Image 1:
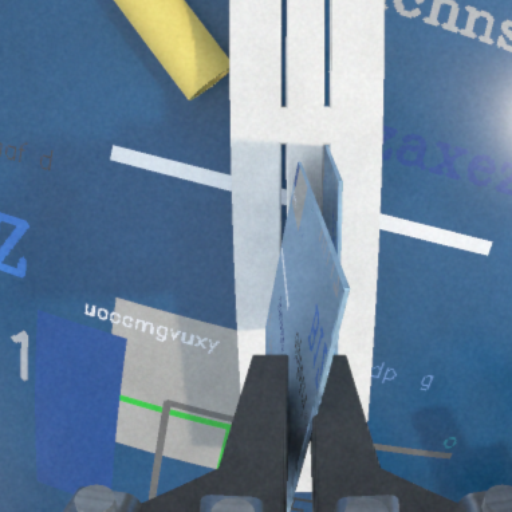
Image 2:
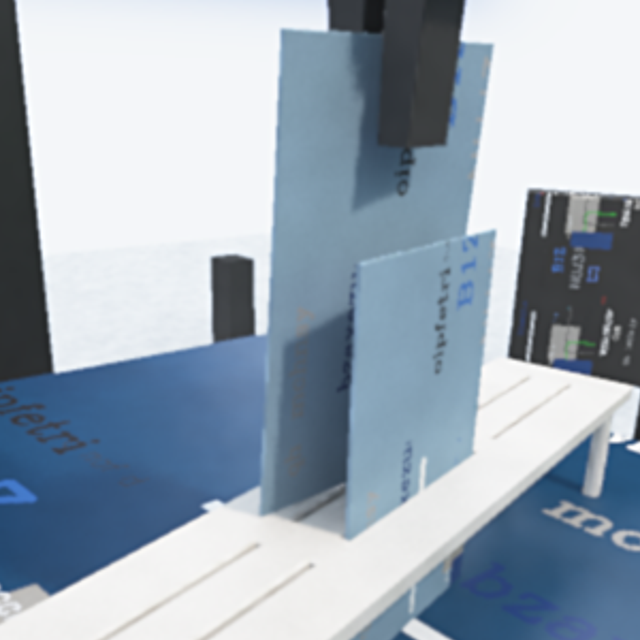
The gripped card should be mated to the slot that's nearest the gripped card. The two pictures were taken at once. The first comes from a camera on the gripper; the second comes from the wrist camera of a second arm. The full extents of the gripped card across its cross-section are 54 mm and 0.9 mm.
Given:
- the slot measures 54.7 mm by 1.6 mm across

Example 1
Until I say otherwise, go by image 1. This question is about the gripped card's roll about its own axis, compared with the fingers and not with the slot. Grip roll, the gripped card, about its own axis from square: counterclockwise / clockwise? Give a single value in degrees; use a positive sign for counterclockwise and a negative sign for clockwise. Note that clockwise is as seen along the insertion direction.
-11
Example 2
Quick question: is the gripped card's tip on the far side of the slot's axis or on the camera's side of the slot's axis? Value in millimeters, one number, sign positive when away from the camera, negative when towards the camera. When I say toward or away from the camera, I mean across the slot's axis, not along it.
3.9
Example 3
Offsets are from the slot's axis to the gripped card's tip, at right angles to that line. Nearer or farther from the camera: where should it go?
nearer
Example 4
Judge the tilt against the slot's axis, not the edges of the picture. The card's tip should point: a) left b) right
b
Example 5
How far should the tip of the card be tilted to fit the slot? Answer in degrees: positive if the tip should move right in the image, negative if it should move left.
+4°
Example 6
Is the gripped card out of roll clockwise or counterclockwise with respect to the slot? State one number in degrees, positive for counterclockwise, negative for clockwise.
-11
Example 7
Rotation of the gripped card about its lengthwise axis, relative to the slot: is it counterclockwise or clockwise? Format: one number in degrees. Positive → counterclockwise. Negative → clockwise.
-11
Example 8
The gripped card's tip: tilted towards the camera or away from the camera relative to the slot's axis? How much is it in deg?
Towards, 1°
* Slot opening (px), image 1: [283, 237]
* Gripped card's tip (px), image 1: [281, 250]
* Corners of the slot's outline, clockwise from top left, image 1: [280, 147], [286, 147], [287, 318], [282, 318]
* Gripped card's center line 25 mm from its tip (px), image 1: [285, 284]
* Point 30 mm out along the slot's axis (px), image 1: [280, 274]
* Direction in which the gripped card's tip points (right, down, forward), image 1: [-0.08, -0.24, 0.97]
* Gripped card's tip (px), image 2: [356, 478]
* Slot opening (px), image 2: [367, 475]
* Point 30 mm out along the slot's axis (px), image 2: [374, 342]
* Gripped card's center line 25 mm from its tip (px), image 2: [366, 370]
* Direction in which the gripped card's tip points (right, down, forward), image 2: [-0.10, 0.87, 0.48]
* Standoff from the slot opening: 0.5 mm
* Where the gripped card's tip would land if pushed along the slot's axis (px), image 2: [355, 480]
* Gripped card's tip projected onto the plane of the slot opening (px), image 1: [282, 249]
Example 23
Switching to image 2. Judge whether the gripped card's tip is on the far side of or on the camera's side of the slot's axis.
Camera's side
